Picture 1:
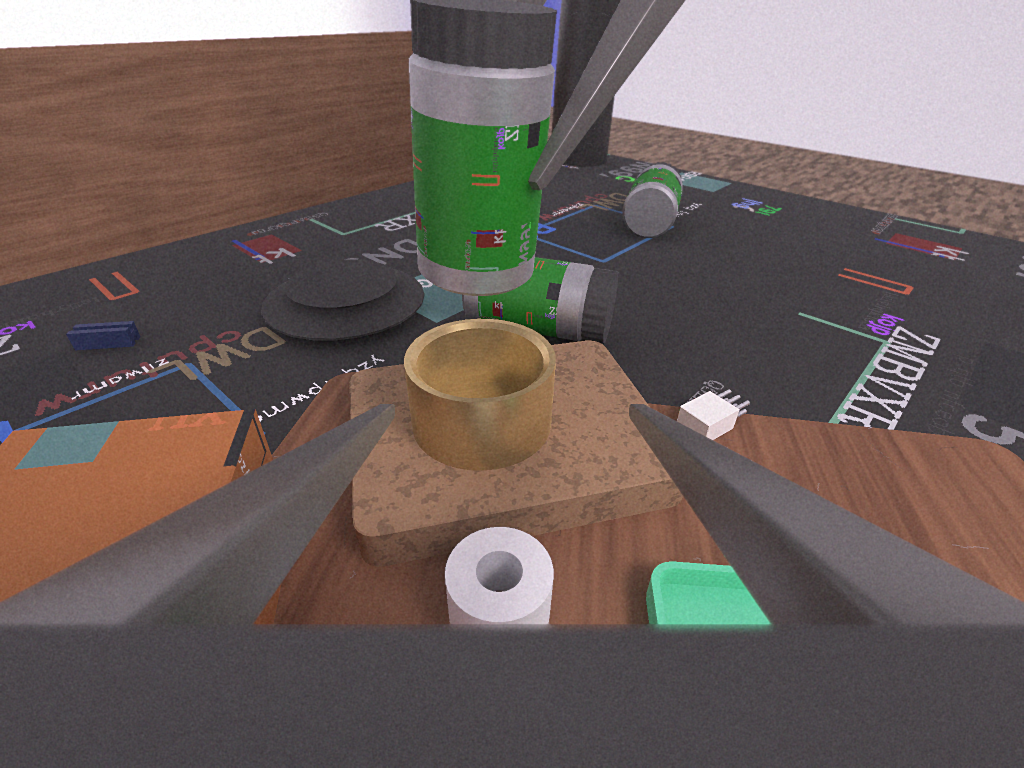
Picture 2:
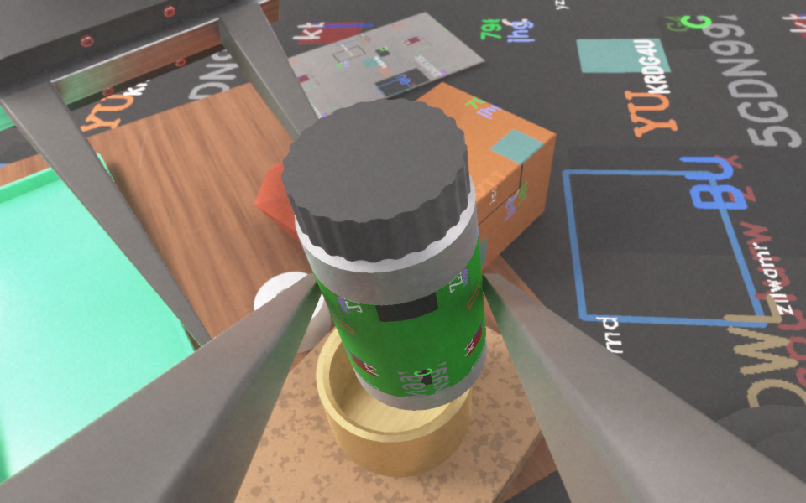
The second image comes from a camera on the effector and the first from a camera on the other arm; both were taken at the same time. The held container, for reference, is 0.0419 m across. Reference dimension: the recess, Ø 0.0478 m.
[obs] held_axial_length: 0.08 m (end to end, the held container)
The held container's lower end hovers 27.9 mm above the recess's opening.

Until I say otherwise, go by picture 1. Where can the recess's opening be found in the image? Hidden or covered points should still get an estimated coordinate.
[480, 355]
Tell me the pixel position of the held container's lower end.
[475, 269]
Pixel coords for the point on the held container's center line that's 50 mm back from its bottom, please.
[480, 121]
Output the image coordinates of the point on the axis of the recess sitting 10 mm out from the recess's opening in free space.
[479, 332]
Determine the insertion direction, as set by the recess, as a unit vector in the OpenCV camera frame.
[-0.01, 0.81, 0.59]
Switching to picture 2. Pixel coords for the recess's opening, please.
[394, 366]
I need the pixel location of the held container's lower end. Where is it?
[419, 351]
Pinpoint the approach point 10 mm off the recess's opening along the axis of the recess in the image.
[391, 352]
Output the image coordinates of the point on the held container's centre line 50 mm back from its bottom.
[394, 245]
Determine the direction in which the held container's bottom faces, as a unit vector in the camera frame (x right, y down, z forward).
[0.15, 0.65, 0.75]
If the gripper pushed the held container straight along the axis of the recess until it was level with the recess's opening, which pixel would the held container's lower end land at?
[423, 392]
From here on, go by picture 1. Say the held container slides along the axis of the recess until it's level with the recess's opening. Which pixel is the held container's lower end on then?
[477, 335]
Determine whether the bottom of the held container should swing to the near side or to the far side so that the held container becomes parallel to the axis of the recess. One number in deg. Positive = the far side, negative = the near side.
-3.2
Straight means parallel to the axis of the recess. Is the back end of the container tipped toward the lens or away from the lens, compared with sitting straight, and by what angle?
Toward the lens, 3.2°
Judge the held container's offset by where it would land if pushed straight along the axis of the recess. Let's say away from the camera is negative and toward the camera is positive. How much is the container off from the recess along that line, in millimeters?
-14.9 mm
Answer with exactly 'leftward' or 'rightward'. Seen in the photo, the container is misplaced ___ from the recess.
leftward
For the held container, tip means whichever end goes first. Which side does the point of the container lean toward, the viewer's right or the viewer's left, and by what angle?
The viewer's left, 3.1°
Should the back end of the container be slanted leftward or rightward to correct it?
It should be slanted leftward.
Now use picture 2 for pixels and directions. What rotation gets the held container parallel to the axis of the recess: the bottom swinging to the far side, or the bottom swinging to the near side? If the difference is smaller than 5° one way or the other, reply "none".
none
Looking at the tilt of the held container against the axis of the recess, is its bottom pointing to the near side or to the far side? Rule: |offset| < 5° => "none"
none
